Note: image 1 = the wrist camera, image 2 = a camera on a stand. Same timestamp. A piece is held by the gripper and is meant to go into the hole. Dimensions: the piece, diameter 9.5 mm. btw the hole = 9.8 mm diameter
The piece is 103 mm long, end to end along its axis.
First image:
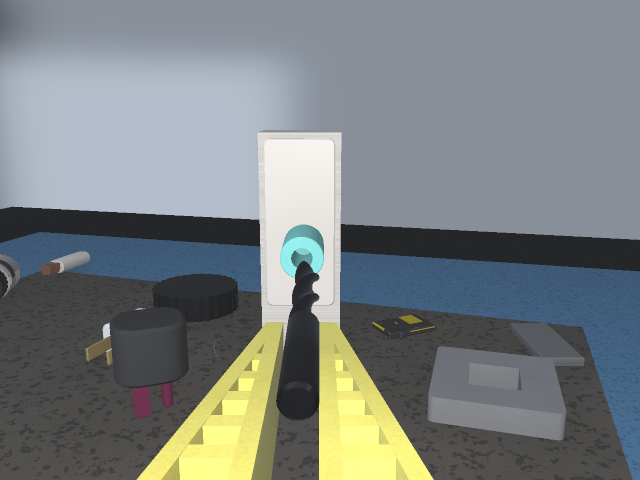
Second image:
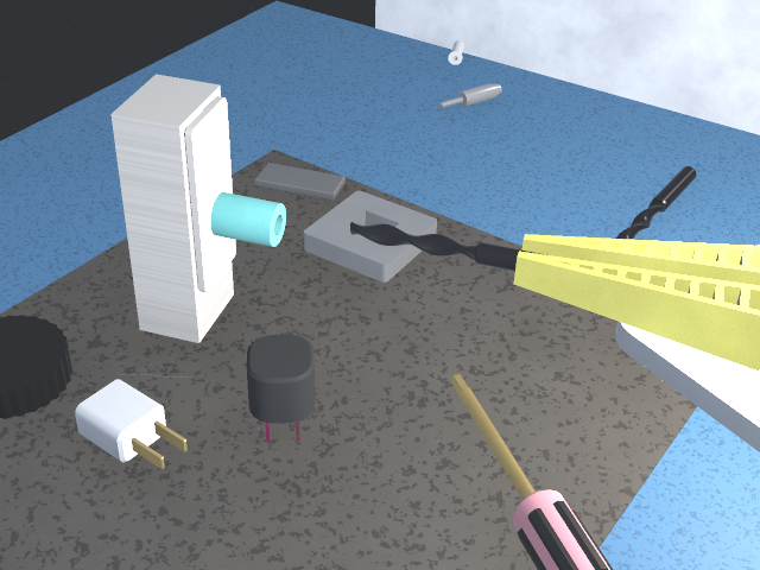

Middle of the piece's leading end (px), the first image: x=307, y=271
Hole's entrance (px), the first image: x=301, y=258
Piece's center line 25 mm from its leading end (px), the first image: x=306, y=291
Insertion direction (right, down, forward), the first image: [0.00, -0.22, 0.97]
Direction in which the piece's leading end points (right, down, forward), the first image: [0.00, -0.23, 0.97]
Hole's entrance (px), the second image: x=278, y=225
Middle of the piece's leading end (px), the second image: x=352, y=228
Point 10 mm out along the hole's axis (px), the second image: x=299, y=229
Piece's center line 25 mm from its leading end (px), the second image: x=405, y=238
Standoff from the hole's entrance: 33.9 mm
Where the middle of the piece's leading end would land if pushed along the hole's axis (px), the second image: x=281, y=214
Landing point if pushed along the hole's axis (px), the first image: x=309, y=250
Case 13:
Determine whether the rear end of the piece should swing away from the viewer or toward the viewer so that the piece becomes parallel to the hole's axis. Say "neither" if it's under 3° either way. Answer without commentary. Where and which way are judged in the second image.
neither
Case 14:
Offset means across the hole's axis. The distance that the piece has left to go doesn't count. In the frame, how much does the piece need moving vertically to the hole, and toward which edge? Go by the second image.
5.1 mm, toward the bottom edge
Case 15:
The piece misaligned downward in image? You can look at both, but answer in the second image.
No
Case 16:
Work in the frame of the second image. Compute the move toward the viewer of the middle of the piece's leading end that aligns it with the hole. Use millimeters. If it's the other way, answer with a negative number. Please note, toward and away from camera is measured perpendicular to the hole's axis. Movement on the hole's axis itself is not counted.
0.7
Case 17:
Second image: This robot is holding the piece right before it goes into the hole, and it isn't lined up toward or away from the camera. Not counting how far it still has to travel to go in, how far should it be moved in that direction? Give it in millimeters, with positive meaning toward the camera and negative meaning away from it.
+0.7 mm
